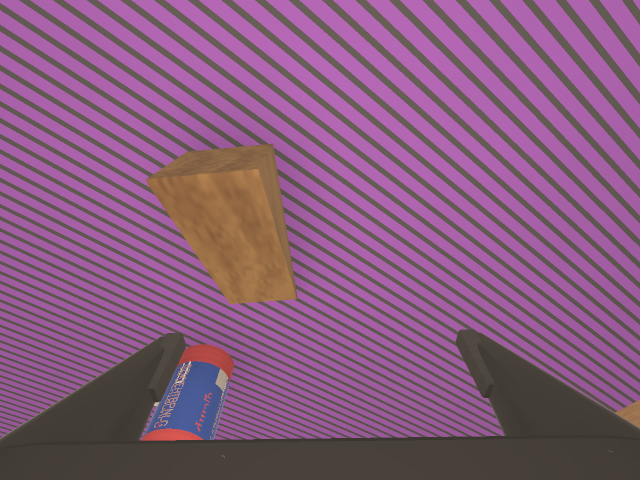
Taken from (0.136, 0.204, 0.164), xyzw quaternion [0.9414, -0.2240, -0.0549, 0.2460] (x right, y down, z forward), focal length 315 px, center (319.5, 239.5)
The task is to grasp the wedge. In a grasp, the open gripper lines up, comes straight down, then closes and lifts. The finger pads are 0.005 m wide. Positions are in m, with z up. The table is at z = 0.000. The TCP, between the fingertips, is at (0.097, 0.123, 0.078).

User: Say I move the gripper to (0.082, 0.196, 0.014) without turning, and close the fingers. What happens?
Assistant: It slips out as the fingers close.

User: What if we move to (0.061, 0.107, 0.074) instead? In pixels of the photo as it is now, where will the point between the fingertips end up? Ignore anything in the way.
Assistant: (265, 379)
